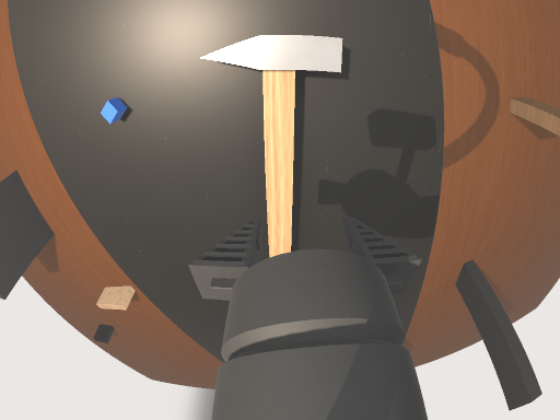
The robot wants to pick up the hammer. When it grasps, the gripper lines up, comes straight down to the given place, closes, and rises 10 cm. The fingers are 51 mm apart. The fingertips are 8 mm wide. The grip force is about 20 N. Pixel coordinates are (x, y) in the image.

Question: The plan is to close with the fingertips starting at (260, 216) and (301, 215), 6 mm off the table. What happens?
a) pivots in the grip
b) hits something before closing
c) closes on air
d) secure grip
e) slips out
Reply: a
